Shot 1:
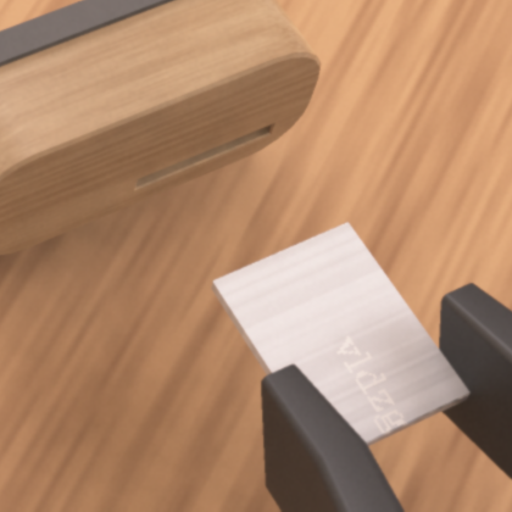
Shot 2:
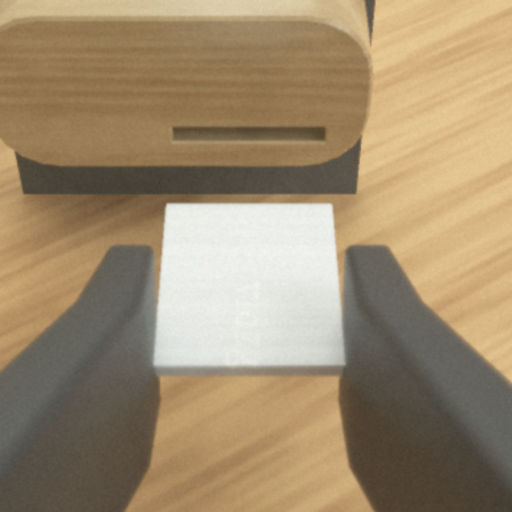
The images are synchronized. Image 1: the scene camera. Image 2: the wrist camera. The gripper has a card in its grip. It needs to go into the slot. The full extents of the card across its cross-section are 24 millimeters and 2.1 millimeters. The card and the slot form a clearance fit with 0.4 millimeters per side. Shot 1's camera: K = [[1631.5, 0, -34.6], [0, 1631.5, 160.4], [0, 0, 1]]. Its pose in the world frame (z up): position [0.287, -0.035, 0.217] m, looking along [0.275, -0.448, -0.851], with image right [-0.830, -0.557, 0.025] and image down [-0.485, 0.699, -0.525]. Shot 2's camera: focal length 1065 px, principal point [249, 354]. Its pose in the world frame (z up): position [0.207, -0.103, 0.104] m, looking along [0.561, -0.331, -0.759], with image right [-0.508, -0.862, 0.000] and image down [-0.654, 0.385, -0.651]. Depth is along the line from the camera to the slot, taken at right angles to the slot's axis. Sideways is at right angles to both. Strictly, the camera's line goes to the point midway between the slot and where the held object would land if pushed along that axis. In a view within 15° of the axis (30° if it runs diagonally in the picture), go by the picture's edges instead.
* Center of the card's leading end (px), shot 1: [279, 254]
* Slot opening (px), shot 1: [205, 156]
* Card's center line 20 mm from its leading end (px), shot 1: [352, 361]
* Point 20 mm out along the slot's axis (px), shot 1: [270, 256]
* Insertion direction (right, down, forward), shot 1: [-0.43, -0.77, 0.46]
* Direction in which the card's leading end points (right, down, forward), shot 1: [-0.43, -0.75, 0.50]
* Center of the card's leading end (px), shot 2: [249, 208]
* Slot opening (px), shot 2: [248, 135]
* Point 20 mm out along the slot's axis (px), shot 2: [248, 218]
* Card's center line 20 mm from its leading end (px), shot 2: [249, 304]
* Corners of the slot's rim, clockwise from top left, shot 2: [171, 127], [325, 127], [325, 142], [172, 142]
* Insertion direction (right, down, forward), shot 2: [0.00, -0.76, 0.65]
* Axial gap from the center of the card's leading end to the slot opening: 21.5 mm
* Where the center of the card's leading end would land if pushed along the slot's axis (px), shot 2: [249, 118]
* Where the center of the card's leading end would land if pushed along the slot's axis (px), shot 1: [208, 145]
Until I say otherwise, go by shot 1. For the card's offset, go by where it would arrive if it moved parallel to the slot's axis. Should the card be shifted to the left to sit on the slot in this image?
Yes
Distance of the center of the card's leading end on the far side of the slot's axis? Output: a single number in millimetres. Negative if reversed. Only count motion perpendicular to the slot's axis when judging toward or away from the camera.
-3.0
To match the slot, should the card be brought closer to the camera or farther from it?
Farther
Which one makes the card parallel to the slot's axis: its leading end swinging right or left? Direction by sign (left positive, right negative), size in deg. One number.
-1.0
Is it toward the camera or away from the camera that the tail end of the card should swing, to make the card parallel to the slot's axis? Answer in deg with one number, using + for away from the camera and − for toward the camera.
2.0
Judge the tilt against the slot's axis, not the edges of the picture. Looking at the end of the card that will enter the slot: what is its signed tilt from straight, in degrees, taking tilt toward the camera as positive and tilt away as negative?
-2.0°
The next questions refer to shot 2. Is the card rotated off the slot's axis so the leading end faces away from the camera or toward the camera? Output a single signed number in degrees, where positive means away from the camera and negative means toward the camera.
2.2
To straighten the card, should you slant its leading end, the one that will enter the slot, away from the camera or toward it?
toward
